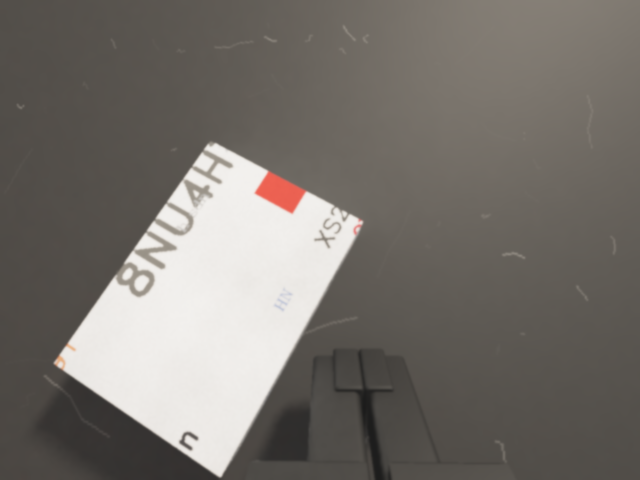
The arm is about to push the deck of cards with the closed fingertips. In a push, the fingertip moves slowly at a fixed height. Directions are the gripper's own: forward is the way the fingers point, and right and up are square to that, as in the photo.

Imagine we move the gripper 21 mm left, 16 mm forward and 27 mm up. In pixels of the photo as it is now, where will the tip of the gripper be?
(293, 271)

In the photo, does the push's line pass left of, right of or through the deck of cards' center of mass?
Right of it

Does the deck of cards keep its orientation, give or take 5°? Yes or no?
No
